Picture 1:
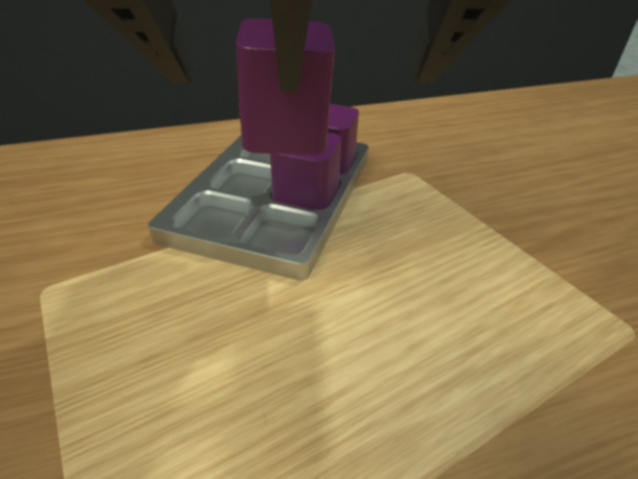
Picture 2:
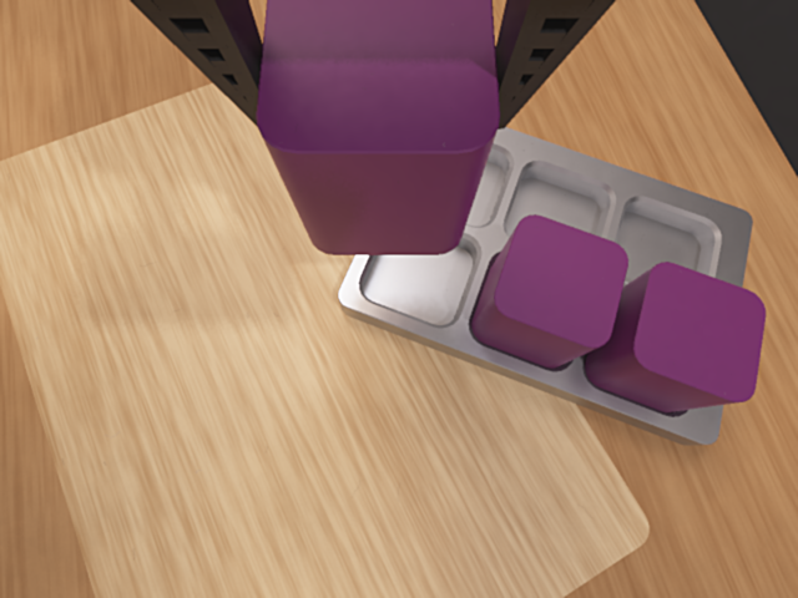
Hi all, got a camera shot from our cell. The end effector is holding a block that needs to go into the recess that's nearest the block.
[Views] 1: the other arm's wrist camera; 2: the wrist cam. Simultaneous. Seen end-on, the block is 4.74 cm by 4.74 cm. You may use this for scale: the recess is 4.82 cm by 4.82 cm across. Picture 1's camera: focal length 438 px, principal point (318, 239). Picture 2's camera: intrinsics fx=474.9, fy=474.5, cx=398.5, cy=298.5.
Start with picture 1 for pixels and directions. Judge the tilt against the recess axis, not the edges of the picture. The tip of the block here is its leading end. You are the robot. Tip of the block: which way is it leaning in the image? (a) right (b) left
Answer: b
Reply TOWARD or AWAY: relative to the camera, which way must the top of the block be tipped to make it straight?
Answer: AWAY
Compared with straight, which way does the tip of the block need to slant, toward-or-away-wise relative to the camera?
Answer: Toward the camera
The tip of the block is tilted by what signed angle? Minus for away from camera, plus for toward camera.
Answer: -2.6°
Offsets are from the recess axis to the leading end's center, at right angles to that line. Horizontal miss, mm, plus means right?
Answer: 5.3 mm
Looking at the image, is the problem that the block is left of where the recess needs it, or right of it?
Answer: It's right of it.
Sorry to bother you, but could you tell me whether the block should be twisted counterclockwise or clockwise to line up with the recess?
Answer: Clockwise
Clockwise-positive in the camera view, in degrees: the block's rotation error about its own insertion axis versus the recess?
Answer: -21.1°
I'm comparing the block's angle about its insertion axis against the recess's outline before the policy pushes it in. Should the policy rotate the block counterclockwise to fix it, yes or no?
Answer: No.
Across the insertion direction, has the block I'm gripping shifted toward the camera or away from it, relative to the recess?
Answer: It has shifted toward the camera.
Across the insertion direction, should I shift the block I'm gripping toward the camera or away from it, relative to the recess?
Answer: I should shift it away from the camera.
